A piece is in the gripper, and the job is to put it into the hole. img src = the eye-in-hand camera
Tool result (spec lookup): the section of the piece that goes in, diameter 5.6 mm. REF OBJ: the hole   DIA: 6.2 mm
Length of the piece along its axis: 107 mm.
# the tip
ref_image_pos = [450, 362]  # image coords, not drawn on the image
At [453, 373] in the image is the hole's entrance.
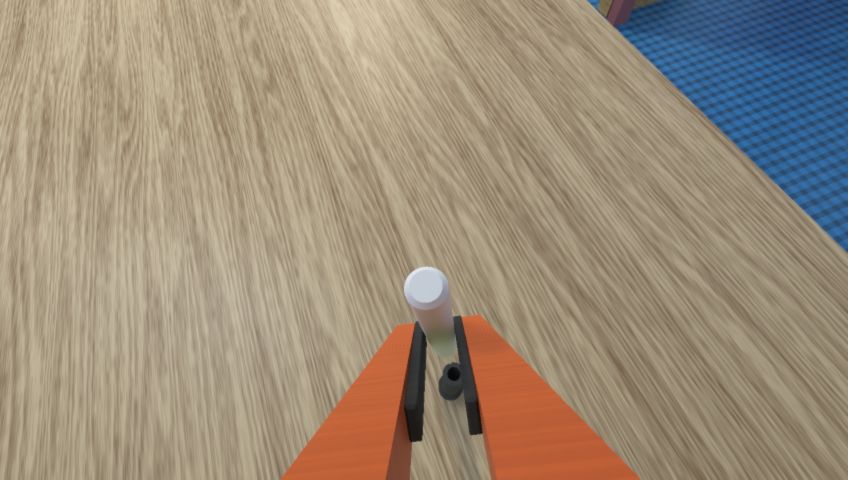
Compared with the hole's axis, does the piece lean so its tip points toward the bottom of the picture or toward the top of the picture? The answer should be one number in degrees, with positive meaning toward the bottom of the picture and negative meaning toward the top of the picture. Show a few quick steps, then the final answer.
Tip at [450, 362]
50 mm back along its center line: [443, 342]
If it were straight, that would be at [454, 336]
The difference has a component of 6.4 px toward the bottom of the picture
At about 3.27 px/mm, that's 6.4 / 3.27 = 2.0 mm
Its tail end leans asin(2.0 / 50) = 2° that way, so its tip points toward the top of the picture
Answer: -2

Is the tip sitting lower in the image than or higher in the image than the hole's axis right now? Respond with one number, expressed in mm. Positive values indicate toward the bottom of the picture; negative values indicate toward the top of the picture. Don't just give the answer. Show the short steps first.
Tip at [450, 362], hole at [453, 373]
Gap along the axis ≈ 14.0 mm
Pushed straight in, it lands at [449, 367]
Its miss has a component of 6.1 px toward the top of the picture
Scale that way ≈ 2.28 px/mm
Offset = 6.1 / 2.28 = 2.7 mm
Answer: -2.7
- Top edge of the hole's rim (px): [453, 366]
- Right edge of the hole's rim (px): [460, 373]
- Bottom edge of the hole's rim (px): [454, 381]
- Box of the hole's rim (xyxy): [447, 366, 460, 381]
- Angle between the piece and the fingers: 33°
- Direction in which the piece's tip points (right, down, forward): [0.10, 0.42, 0.90]
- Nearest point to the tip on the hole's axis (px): [455, 369]
